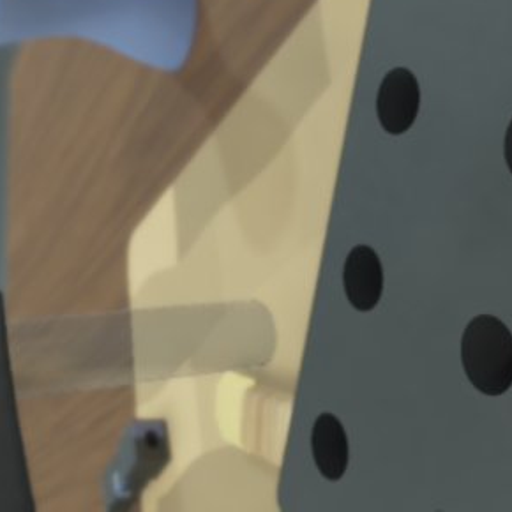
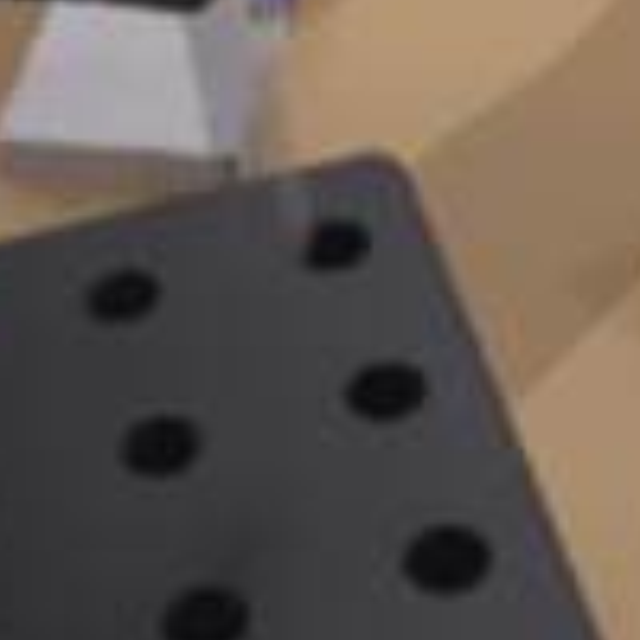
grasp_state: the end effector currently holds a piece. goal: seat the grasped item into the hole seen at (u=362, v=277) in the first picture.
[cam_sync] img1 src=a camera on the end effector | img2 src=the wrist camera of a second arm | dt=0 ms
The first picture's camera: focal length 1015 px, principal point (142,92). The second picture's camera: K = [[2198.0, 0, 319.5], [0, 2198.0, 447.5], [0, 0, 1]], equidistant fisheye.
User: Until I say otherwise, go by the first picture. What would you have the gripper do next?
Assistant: Swing the piece's back end 4.7° up in the image, pivoting on its tip. Shift the piece 0.74 cm up in the image and 0.74 cm farther from the camera. Then guide it straight in.
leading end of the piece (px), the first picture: (260,332)
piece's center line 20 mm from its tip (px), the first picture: (119,347)
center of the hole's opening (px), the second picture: (385,390)
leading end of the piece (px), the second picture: (272,245)
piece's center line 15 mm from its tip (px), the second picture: (249,133)
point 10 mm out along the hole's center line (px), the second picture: (377,328)
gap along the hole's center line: 2.20 cm
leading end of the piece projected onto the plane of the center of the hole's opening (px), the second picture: (296,386)
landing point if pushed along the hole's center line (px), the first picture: (397,331)
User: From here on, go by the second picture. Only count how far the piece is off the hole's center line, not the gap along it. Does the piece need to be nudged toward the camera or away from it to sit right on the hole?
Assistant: Toward it
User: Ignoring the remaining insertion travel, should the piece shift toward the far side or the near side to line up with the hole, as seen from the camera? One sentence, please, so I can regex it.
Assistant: It should shift toward the near side.
